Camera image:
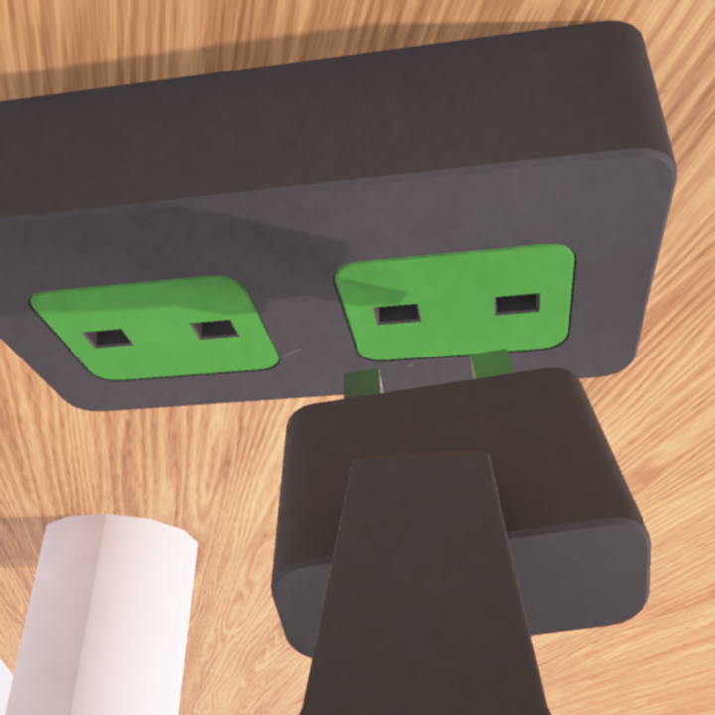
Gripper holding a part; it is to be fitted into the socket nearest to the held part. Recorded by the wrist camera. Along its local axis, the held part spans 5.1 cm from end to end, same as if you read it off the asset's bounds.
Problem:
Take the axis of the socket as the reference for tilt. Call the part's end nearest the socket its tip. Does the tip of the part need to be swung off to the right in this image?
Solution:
Yes.

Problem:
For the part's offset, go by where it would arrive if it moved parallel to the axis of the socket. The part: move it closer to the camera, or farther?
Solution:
Farther

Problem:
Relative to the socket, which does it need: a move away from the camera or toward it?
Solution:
away

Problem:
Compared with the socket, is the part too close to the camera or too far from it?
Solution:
Too close

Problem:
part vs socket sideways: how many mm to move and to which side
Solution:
6.0 mm, right

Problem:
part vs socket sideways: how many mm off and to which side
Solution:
6.0 mm, left

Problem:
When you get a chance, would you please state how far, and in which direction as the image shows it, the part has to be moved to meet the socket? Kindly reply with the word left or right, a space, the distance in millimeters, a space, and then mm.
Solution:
right 6.0 mm

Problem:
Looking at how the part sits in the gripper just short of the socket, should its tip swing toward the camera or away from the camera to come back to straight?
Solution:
Its tip should swing 26.7° toward the camera.
